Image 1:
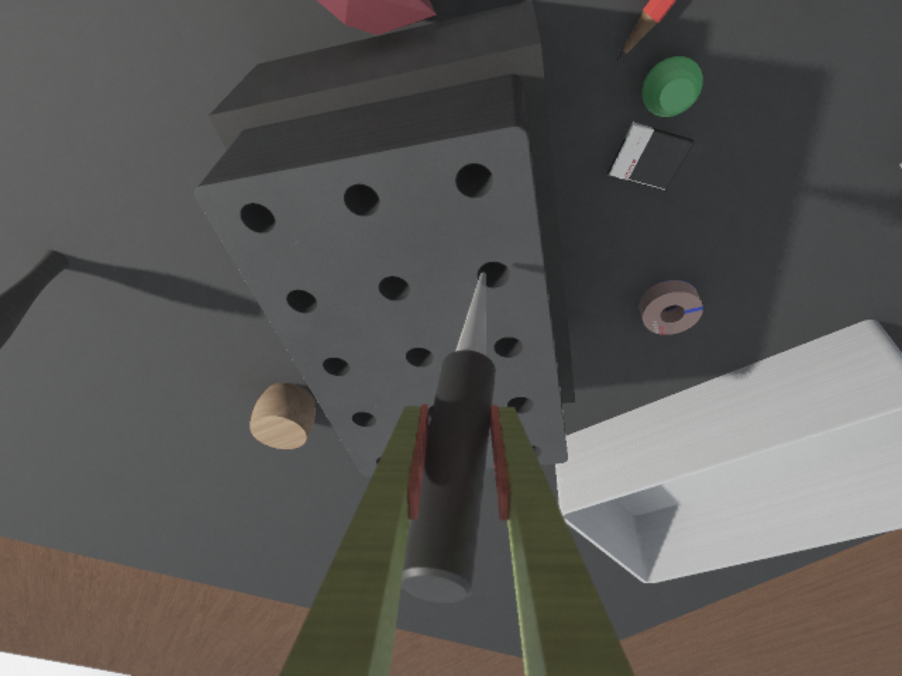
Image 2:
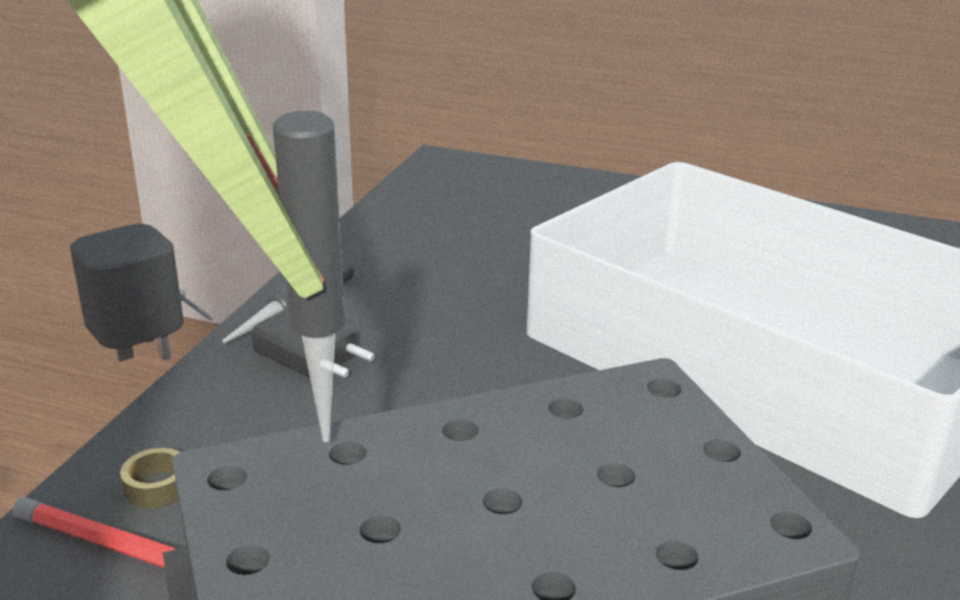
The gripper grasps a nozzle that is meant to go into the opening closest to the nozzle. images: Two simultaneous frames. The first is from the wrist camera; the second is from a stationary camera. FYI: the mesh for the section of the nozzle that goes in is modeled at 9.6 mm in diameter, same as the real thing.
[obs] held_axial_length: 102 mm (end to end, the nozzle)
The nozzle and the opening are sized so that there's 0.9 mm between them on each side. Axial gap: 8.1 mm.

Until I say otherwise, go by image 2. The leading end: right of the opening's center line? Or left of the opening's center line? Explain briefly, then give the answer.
Leading end at [326, 440], opening at [347, 453]
Gap along the axis ≈ 8.1 mm
Pushed straight in, it lands at [327, 462]
Its miss has a component of 20.7 px left
Scale that way ≈ 3.36 px/mm
Offset = 20.7 / 3.36 = 6.2 mm
Final answer: left
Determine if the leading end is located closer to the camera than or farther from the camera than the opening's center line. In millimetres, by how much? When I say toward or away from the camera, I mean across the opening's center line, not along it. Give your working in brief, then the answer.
Image 2: leading end at [326, 440], opening at [347, 453]
Image 1: leading end at [483, 274], opening at [493, 275]
Let g be the gap along the axis, d the offset away from image 2's camera, and s the offset to the right in image 2
s ≈ -6.2 mm
In image 2 it looks 4.3 mm out along the axis: 0.8 g + 0.6 d + 0.01 s = 4.3
In image 1 it looks -3.3 mm across the axis (right is positive): 1.0 d - 0.04 s = -3.3
Solving: g = 8.1 mm, d = -3.5 mm
Final answer: closer, 3.5 mm
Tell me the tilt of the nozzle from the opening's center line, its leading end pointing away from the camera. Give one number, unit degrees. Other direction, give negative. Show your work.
Leading end at [326, 440]
50 mm back along its center line: [316, 299]
If it were straight, that would be at [316, 291]
The difference has a component of 7.2 px closer to the camera
At about 1.77 px/mm, that's 7.2 / 1.77 = 4.1 mm
Its tail end leans asin(4.1 / 50) = 5° that way, so its leading end points farther from the camera
Final answer: 5
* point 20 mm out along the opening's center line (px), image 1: [493, 313]
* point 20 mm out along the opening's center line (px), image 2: [344, 398]
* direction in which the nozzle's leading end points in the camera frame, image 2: [-0.03, 0.83, 0.56]
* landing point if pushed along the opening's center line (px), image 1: [483, 260]
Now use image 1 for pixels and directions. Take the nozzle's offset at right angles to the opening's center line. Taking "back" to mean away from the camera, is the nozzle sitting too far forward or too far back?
too far forward
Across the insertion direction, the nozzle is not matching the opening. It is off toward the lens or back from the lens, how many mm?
Toward the lens, 6.2 mm.
